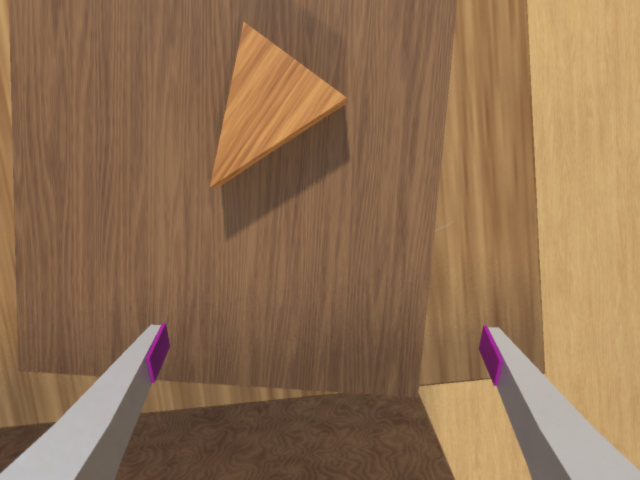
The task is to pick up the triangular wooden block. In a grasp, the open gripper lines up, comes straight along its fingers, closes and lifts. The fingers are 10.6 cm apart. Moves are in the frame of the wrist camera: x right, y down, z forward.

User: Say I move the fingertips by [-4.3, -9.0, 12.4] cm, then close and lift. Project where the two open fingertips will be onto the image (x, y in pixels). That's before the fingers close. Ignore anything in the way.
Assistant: [160, 142] and [338, 143]

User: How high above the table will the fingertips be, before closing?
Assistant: 1.9 cm

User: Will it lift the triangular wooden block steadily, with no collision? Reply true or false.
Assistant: true

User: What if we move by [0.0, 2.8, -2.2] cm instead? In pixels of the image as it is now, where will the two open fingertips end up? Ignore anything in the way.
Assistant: [145, 443] and [505, 447]

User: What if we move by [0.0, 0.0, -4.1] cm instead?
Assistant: [117, 365] and [534, 369]

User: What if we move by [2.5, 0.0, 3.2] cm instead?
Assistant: [255, 319] and [517, 321]

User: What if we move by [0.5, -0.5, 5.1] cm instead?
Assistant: [216, 301] and [454, 303]

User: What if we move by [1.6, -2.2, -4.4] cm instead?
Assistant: [174, 279] and [603, 282]

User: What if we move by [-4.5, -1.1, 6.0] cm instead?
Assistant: [111, 284] and [340, 286]
